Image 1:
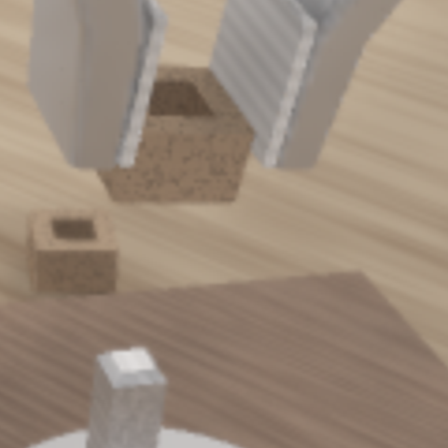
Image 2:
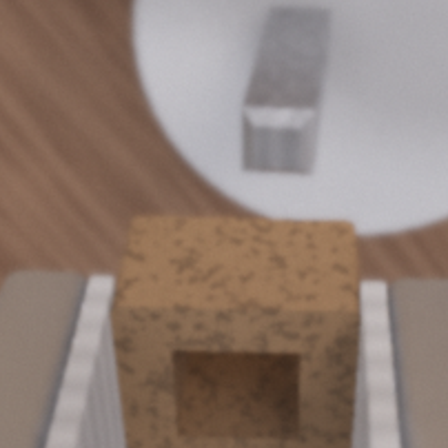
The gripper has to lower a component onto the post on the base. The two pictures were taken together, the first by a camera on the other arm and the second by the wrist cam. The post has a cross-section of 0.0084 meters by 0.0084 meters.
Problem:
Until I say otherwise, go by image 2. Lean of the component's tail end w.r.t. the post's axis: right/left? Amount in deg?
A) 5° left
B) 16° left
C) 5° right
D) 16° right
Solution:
C

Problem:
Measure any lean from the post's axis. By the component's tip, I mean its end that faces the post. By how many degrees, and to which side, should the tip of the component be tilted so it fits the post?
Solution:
5° to the right

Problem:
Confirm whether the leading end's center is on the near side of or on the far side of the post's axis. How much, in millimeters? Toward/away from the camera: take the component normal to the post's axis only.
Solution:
2 mm to the near side

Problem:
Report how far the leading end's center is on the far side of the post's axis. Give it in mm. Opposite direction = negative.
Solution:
-2

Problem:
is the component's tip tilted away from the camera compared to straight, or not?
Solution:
no

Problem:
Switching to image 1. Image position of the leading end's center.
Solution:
x=154, y=167

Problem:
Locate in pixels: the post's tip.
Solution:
x=132, y=360

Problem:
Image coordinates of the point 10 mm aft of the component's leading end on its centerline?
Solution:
x=169, y=105

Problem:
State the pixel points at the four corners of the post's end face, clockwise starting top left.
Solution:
x=110, y=352, x=143, y=348, x=154, y=368, x=121, y=372

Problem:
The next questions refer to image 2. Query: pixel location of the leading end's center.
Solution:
x=244, y=300

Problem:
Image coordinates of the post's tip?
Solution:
x=276, y=147

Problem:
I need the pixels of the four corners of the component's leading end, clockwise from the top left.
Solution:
x=129, y=213, x=356, y=218, x=346, y=377, x=145, y=373

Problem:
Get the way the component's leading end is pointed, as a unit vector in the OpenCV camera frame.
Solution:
[0.03, -0.59, 0.81]

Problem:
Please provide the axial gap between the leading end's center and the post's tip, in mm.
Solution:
32

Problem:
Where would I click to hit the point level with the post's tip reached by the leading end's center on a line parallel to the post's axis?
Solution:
x=278, y=134

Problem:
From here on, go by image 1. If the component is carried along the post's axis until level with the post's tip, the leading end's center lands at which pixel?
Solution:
x=129, y=353

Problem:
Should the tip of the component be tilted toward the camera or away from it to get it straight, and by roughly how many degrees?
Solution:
Toward the camera, 4°

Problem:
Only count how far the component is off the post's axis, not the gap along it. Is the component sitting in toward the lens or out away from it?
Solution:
out

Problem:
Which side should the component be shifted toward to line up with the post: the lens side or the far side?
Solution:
the lens side
